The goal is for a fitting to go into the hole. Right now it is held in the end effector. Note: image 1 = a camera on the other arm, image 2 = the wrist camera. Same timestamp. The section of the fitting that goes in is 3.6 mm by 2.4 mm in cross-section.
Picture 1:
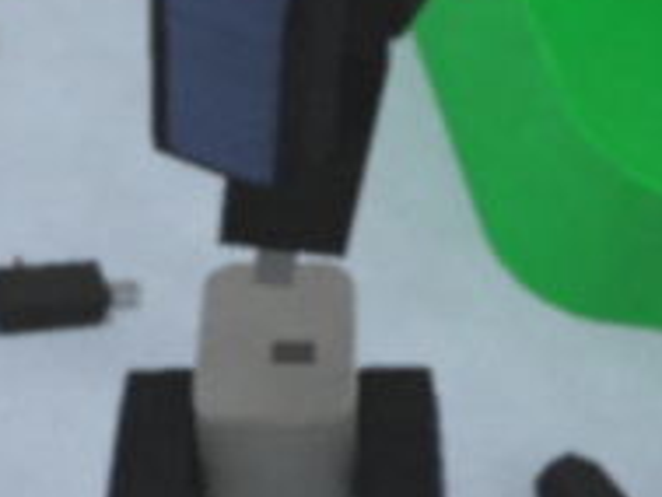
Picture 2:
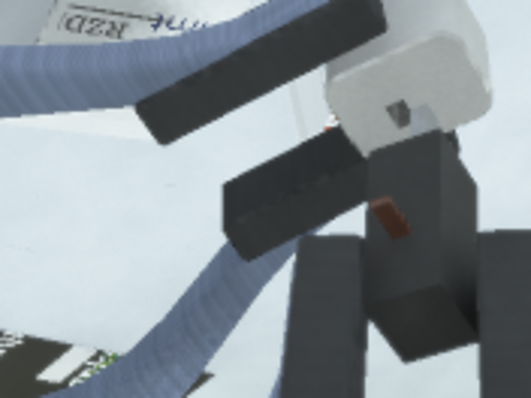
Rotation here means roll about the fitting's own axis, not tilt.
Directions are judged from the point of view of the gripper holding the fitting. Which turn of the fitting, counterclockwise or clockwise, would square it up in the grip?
Clockwise
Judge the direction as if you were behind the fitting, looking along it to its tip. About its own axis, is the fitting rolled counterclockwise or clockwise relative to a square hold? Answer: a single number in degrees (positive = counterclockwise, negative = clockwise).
23
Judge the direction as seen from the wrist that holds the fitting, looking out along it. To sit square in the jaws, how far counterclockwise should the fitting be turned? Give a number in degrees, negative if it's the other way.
-23
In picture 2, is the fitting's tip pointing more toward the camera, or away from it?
Away
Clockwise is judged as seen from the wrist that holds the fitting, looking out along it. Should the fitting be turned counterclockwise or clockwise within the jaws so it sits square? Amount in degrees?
23° clockwise
